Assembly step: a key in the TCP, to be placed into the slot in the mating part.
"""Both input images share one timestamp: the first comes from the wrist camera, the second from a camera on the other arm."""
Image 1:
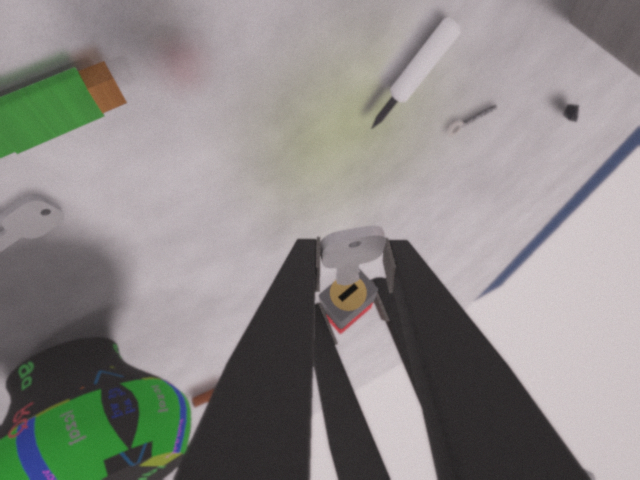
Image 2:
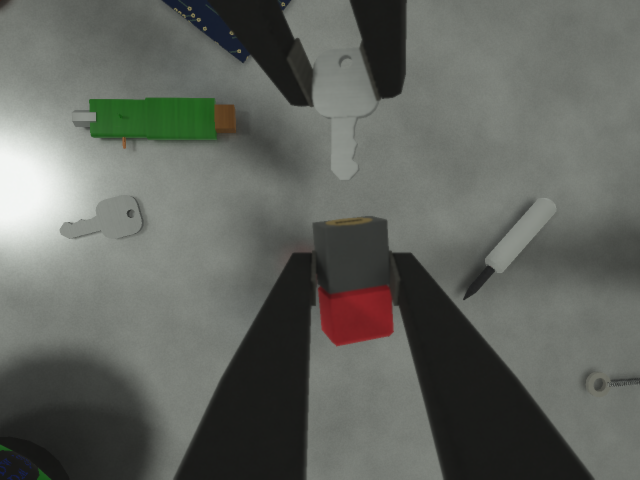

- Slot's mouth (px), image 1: (348, 292)
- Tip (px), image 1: (347, 281)
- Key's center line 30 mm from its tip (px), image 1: (352, 245)
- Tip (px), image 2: (345, 180)
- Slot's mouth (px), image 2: (348, 221)
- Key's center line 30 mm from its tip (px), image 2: (346, 76)
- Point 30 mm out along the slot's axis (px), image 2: (341, 118)
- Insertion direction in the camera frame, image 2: [0.08, 0.98, 0.17]
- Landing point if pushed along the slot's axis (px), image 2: (348, 220)
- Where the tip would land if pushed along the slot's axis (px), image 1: (346, 289)
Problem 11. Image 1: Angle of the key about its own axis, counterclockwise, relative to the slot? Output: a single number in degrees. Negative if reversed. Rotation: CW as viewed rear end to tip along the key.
-29
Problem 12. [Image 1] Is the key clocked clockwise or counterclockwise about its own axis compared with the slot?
Clockwise
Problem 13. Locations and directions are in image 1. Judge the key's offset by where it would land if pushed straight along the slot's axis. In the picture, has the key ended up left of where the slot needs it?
Yes
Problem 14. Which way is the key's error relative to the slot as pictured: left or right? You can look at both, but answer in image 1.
Left
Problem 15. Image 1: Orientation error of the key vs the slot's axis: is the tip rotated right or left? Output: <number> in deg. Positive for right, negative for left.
-2
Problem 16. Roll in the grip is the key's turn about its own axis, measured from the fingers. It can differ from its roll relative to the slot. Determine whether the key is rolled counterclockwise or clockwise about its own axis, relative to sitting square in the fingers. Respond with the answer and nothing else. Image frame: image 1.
Counterclockwise
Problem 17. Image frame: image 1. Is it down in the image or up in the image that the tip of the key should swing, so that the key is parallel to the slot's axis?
Up
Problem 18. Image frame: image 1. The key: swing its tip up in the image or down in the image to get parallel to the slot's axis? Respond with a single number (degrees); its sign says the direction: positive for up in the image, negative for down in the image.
7
